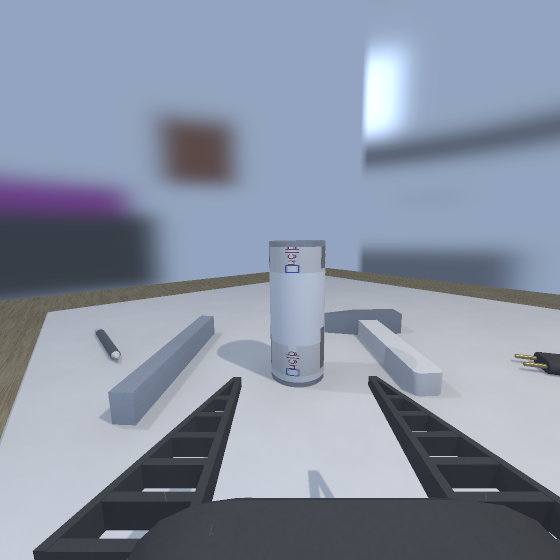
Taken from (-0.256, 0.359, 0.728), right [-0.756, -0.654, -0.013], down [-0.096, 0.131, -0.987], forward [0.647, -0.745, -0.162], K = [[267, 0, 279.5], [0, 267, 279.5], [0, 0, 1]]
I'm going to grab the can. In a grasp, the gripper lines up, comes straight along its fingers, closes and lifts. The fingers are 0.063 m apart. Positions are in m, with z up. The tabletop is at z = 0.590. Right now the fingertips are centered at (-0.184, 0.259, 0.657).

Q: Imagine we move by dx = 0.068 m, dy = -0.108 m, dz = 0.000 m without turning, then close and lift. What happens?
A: A finger hits the can on the way in.

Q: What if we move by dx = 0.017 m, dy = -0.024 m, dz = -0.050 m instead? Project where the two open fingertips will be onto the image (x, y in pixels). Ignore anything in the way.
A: (255, 429) and (354, 428)

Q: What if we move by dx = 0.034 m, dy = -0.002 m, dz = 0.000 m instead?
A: (206, 360) and (313, 359)

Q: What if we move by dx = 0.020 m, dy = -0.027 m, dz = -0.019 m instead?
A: (253, 381) and (353, 380)

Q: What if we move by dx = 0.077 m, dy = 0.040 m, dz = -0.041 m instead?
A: (107, 429) and (212, 428)

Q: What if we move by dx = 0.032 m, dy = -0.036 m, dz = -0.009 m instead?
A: (251, 355) and (343, 354)

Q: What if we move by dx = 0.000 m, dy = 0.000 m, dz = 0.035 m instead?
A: (238, 313) and (371, 312)

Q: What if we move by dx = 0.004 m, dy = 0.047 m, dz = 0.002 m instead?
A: (139, 425) and (307, 425)

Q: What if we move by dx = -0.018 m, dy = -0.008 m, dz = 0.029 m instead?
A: (278, 329) and (416, 328)
